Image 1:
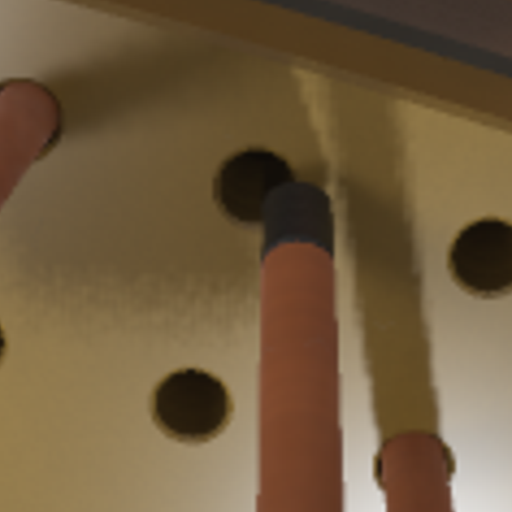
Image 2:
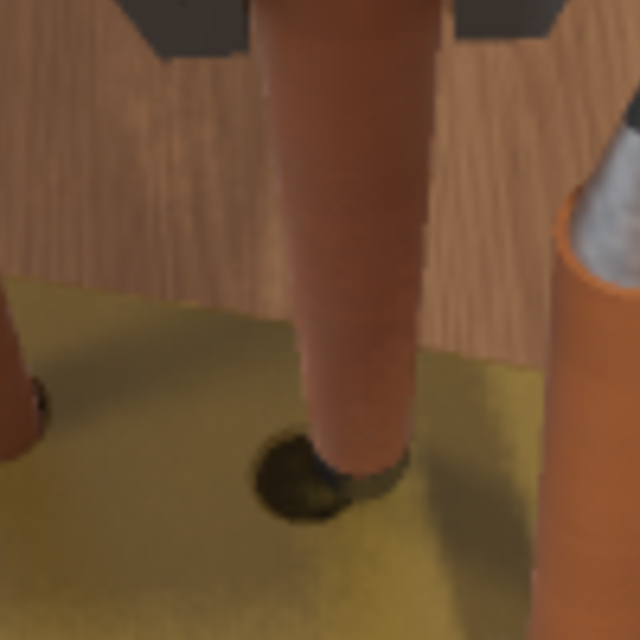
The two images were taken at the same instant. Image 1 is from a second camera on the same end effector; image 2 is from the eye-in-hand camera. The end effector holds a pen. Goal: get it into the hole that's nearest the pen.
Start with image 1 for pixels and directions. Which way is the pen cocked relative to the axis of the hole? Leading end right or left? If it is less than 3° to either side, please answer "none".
none
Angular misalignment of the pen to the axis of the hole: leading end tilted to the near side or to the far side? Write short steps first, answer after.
If it were straight, the pen would be seen about 16° from end-on
It's seen about 37° from end-on
Its rear end leans 37 - 16 = 21° to the far side, so its leading end points to the near side
Final answer: near side
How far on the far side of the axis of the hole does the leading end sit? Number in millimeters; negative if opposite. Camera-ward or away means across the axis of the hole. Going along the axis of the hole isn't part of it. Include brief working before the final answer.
Image 1: leading end at (297, 204), hole at (257, 188)
Image 2: leading end at (361, 457), hole at (308, 474)
Let g be the gap along the axis, d the offset away from image 1's camera, and s the offset to the right in image 1
s ≈ 4.4 mm
In image 1 it looks 1.1 mm out along the axis: 0.27 g + 0.96 d - 0.05 s = 1.1
In image 2 it looks 0.9 mm out along the axis: 0.53 g - 0.84 d - 0.11 s = 0.9
Solving: g = 3.3 mm, d = 0.4 mm
Final answer: +0.4
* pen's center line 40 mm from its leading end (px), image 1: (300, 480)
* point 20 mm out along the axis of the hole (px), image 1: (250, 244)
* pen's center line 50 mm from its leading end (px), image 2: (356, 281)
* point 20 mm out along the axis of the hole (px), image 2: (292, 330)
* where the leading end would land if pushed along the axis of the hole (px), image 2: (363, 479)
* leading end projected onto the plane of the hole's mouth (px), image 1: (297, 195)
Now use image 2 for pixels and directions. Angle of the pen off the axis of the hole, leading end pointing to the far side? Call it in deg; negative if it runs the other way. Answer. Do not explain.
+21
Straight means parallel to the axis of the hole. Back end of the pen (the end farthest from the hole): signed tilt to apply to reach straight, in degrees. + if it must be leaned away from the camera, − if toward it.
21°
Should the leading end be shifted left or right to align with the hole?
left
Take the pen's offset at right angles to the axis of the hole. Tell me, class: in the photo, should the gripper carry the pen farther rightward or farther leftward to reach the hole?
It should carry it farther leftward.
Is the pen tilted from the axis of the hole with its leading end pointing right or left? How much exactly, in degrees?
0°
